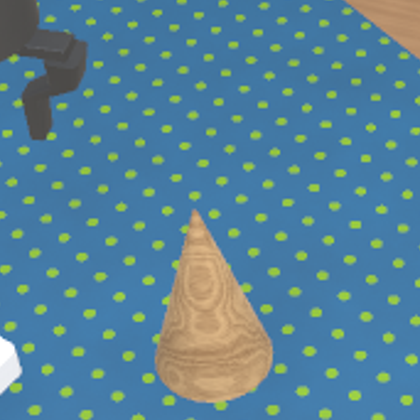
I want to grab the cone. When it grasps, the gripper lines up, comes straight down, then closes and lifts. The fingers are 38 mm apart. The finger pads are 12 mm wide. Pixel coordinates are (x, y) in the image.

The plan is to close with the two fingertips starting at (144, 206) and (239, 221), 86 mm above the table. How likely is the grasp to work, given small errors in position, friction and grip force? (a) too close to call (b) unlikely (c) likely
a
